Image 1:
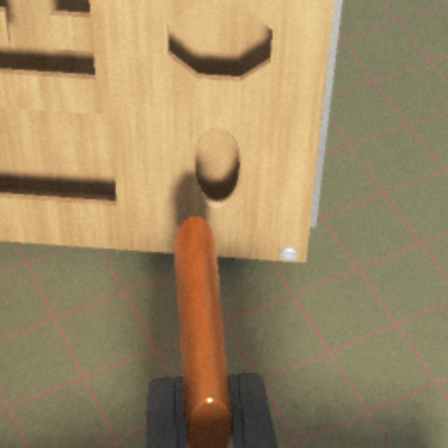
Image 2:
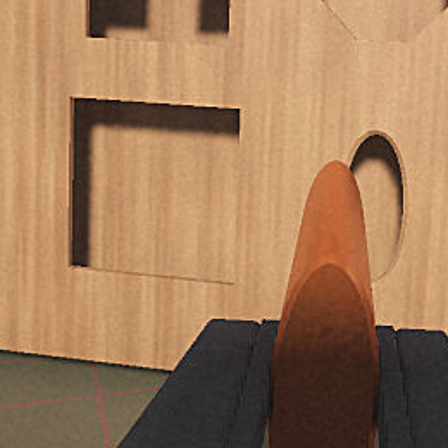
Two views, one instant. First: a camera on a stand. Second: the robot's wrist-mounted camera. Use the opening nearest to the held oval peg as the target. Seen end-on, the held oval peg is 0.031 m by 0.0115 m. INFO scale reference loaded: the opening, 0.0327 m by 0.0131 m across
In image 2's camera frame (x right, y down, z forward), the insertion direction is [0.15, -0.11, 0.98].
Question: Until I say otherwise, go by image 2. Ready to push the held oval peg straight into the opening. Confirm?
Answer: Not yet. Swing the held oval peg's tail end 8.7° left, pivoting on its leading end. Move the held oval peg 3.7 mm right. Then push it straight in.
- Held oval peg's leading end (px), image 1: (194, 249)
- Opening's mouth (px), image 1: (216, 169)
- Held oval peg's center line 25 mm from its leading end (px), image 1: (200, 324)
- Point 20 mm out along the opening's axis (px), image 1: (211, 223)
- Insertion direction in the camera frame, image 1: [0.08, -0.78, 0.62]
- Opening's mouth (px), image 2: (372, 210)
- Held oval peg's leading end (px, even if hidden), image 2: (331, 246)
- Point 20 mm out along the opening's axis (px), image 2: (360, 233)
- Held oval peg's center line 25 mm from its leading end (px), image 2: (329, 294)
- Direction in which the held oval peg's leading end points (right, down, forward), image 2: [0.00, -0.12, 0.99]
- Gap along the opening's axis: 29.8 mm
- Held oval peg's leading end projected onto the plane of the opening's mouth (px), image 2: (355, 209)
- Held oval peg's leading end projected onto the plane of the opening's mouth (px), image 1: (204, 168)
